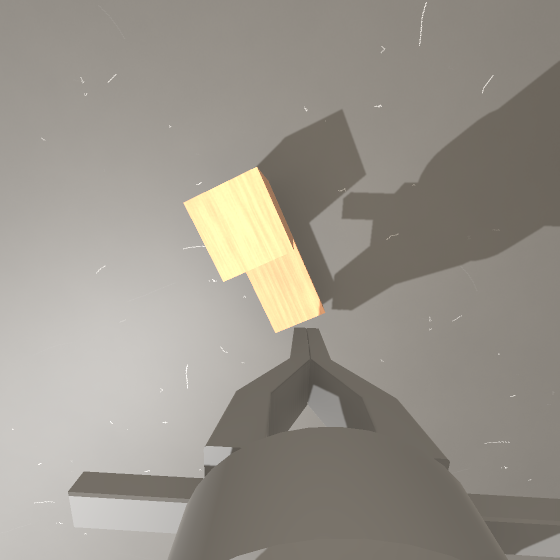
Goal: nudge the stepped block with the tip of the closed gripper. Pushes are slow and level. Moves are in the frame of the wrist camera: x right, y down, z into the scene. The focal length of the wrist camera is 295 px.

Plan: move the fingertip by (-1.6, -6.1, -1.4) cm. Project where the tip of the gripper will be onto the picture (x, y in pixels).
(271, 216)

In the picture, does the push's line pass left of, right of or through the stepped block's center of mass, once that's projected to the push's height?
Right of it

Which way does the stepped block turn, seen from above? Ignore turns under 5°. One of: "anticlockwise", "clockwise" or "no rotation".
anticlockwise
